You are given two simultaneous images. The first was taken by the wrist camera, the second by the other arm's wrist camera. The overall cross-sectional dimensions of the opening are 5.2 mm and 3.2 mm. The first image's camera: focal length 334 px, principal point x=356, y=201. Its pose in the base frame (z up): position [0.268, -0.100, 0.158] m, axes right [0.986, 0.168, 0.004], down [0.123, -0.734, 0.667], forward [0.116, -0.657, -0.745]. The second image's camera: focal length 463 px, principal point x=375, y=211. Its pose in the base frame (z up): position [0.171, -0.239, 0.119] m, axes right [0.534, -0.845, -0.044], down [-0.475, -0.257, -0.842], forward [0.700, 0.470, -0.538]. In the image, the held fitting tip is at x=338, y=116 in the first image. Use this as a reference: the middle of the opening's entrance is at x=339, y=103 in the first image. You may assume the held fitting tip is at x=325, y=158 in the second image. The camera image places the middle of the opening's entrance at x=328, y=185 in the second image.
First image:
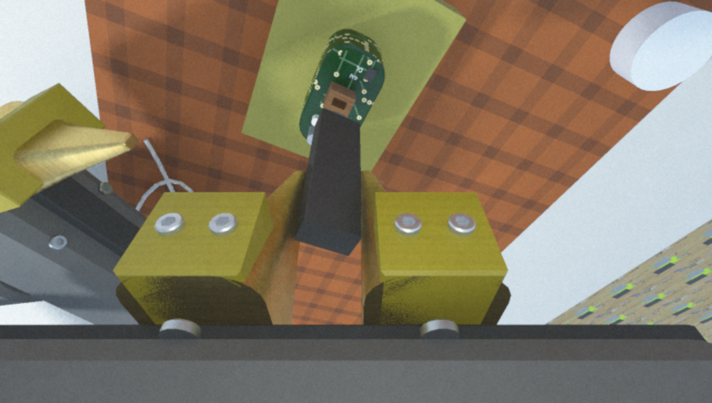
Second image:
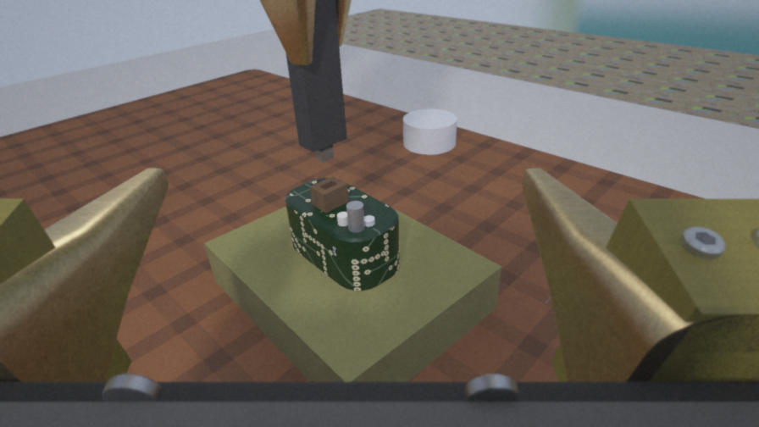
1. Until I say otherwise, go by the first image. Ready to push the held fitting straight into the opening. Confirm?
Yes. It's lined up and straight, so guide it straight in.
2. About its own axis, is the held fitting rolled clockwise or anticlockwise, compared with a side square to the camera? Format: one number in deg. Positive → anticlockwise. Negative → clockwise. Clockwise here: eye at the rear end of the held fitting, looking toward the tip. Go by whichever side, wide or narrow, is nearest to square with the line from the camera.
-19
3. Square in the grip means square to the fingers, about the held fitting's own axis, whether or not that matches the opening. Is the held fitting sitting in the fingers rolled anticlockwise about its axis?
No
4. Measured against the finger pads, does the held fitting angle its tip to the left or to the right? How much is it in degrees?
0 degrees
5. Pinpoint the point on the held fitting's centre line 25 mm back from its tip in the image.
x=334, y=158
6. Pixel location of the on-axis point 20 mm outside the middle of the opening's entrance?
x=337, y=132
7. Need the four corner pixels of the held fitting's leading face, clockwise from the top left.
x=333, y=110, x=346, y=115, x=342, y=122, x=330, y=116
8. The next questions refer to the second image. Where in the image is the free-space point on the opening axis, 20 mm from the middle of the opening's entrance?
x=321, y=127
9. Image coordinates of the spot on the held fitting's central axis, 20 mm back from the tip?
x=318, y=96
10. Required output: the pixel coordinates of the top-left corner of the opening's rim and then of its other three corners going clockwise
x=319, y=186, x=331, y=180, x=337, y=184, x=324, y=189
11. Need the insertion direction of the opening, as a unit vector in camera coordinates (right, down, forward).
[0.04, 0.84, 0.54]
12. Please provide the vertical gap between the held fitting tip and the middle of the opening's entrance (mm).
9.5
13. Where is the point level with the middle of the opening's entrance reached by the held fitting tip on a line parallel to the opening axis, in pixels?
x=328, y=185
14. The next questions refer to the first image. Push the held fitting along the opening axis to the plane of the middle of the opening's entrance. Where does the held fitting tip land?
x=338, y=103
